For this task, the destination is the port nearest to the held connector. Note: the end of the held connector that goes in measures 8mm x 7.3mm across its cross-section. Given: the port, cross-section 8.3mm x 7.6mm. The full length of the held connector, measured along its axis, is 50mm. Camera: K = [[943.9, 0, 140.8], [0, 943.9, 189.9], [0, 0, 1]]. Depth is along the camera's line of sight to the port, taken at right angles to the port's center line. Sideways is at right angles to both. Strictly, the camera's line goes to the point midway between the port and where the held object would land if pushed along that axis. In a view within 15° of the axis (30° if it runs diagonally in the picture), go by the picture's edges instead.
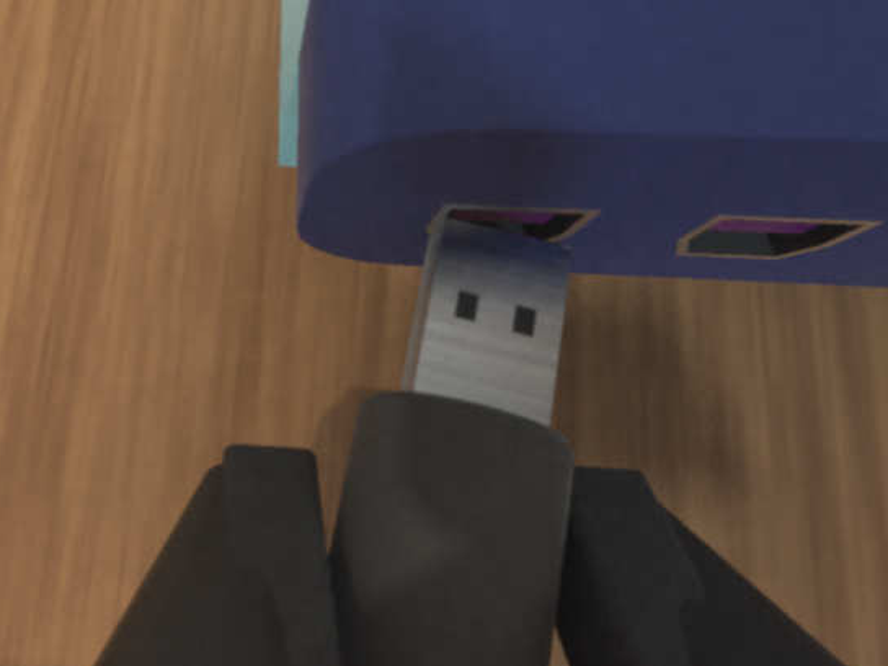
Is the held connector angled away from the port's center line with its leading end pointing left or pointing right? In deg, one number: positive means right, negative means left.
11

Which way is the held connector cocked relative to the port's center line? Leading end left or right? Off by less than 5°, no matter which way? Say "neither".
Right

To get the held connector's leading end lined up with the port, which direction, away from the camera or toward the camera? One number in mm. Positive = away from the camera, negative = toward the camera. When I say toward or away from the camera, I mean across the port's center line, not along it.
-0.9

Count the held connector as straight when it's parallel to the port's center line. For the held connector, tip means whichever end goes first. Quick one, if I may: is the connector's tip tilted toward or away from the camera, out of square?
Away

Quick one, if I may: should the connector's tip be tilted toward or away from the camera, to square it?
Toward

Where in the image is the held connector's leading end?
x=491, y=247

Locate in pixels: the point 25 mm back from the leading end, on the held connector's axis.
x=427, y=641

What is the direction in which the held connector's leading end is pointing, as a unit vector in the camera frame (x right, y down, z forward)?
[0.28, -0.89, 0.35]

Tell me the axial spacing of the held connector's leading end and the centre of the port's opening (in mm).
1.1 mm

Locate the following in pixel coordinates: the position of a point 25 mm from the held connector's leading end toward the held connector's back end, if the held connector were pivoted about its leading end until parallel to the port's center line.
x=514, y=657

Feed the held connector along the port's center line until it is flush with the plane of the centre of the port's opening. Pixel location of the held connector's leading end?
x=490, y=232
